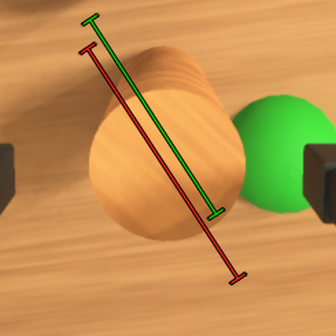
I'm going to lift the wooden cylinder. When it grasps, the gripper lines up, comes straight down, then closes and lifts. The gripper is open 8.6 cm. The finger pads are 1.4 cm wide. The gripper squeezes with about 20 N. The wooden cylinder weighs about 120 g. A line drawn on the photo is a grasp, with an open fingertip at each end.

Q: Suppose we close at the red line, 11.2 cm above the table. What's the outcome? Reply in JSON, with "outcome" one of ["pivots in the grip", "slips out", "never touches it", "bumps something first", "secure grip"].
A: {"outcome": "secure grip"}
